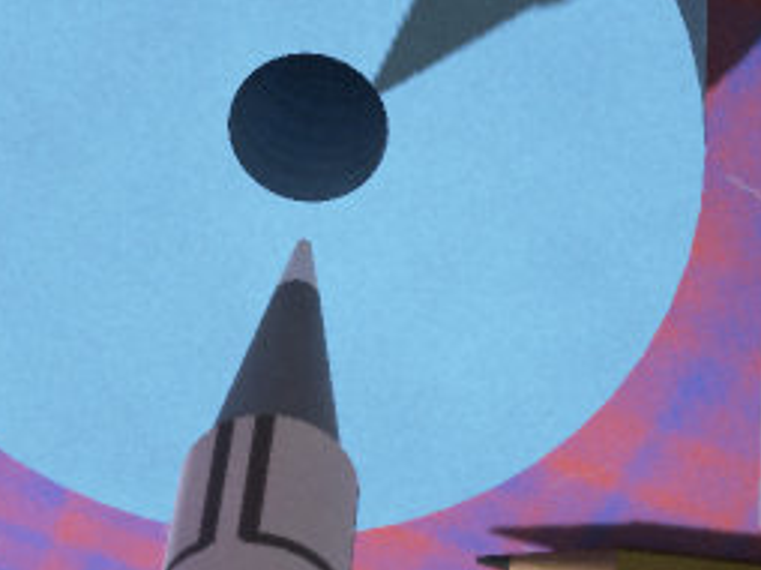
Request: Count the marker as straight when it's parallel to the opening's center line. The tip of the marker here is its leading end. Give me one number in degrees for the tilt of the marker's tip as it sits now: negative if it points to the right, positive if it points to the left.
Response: +3°
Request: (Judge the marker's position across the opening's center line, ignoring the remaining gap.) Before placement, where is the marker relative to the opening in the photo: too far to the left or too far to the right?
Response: It's too far to the right.
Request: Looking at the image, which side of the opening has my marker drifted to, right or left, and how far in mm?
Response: Right, 2.1 mm
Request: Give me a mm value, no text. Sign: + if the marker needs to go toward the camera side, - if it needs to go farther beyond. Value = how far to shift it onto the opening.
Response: 1.9
